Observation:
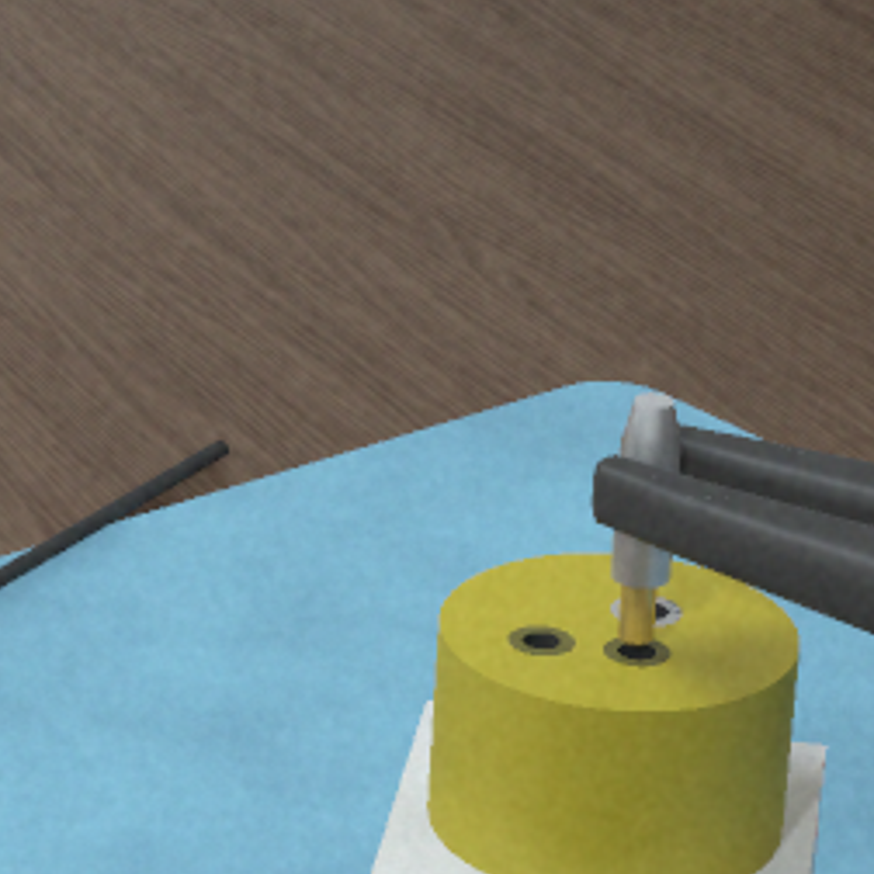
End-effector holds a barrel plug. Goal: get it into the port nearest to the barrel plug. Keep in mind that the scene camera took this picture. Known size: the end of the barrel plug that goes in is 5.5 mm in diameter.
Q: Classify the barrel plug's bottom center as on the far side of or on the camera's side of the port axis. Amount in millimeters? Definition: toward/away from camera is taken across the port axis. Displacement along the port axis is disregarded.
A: far side, 1 mm
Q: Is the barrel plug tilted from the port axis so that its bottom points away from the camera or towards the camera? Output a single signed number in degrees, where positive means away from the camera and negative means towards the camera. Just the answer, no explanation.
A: 0
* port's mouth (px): (637, 651)
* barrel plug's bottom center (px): (635, 641)
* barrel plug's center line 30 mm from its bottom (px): (649, 460)
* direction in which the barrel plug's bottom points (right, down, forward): [-0.06, 0.93, 0.37]
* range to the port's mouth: 69.0 cm
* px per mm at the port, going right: 6.6
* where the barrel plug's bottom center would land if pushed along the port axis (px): (634, 649)
